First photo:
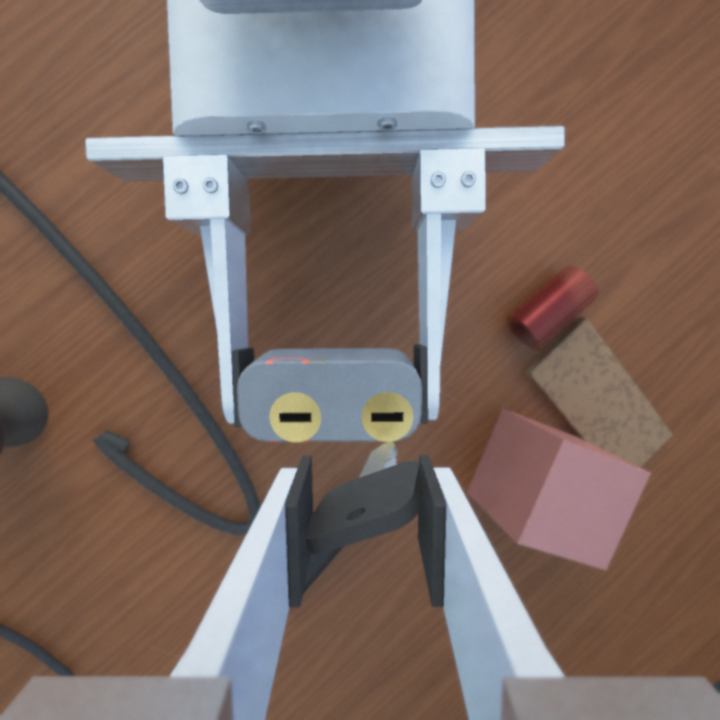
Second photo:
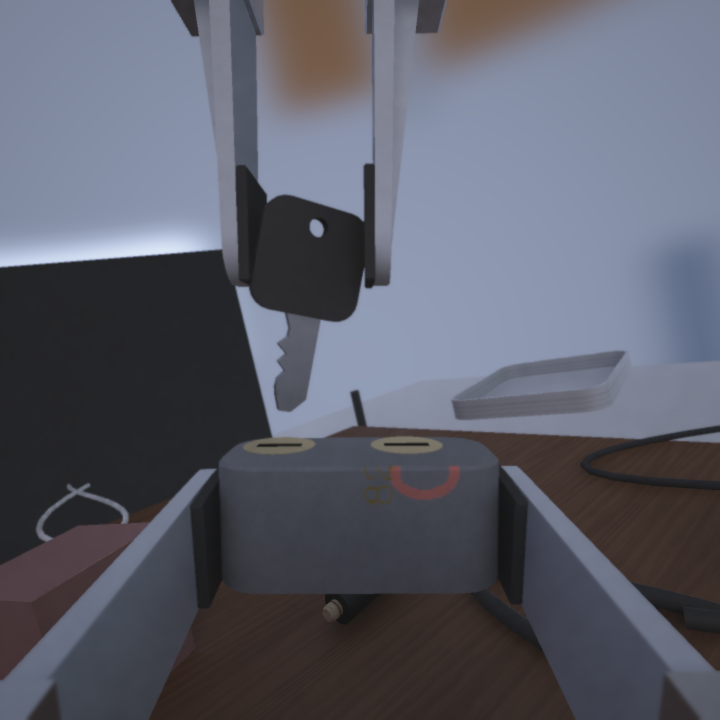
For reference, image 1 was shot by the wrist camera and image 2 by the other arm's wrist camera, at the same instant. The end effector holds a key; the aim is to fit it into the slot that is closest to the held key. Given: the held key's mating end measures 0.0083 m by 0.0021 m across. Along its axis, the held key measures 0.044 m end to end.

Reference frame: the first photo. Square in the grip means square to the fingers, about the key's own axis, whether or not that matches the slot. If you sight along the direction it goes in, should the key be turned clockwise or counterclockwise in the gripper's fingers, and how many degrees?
Clockwise, 24 degrees

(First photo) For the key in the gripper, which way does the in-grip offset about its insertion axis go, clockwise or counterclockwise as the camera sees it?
counterclockwise

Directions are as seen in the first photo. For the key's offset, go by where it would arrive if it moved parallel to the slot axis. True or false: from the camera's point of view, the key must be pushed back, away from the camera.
False

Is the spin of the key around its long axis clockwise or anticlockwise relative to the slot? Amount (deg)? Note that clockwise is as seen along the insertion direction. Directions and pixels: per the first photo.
Anticlockwise, 24°

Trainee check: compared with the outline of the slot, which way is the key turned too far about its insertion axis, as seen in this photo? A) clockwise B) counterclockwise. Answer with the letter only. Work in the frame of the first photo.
B
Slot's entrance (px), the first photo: (387, 417)
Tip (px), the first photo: (388, 446)
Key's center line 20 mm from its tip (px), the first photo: (376, 478)
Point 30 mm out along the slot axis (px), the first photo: (394, 458)
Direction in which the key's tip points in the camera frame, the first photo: [0.20, -0.19, 0.96]
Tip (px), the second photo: (283, 410)
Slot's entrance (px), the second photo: (279, 445)
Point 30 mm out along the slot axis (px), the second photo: (277, 294)
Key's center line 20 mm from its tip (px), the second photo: (300, 317)
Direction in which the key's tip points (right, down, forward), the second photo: [-0.19, 0.98, 0.05]
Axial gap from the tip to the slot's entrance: 6 mm
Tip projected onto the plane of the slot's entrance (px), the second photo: (284, 438)
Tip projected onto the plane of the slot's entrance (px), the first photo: (387, 438)

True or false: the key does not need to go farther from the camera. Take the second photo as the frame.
True
